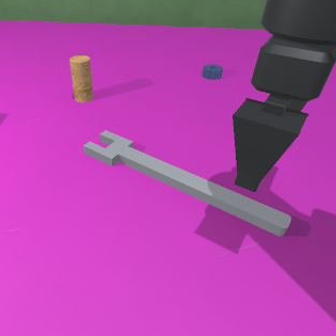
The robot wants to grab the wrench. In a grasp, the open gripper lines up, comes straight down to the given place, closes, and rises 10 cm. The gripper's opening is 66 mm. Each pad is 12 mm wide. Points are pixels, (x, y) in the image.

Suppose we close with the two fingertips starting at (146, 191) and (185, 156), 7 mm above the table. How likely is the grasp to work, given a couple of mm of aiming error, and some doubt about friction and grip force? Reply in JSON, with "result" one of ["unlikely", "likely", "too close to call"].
{"result": "likely"}
